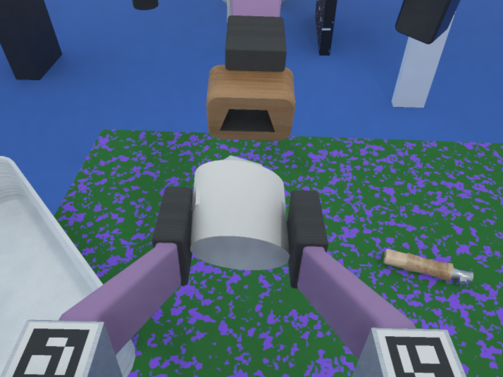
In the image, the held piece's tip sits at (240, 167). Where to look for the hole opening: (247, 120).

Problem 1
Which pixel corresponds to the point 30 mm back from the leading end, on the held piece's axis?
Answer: (241, 242)
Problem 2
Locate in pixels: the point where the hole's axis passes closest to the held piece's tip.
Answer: (247, 152)
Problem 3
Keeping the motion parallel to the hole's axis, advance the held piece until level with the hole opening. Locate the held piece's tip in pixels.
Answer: (241, 136)
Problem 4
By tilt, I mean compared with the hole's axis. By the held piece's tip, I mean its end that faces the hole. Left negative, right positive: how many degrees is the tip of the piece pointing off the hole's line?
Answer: -2°
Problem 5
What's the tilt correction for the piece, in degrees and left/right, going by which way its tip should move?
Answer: 2° right
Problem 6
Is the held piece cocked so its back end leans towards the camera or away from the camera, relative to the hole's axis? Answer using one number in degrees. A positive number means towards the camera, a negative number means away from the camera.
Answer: 0
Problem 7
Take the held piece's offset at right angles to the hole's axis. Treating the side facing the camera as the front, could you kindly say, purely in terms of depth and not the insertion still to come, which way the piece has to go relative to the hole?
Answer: Toward the front
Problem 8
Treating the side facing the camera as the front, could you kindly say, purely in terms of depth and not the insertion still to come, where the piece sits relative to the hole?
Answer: Behind it
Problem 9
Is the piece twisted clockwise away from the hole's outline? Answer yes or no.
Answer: Yes
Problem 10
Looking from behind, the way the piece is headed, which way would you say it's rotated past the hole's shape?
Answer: Clockwise.
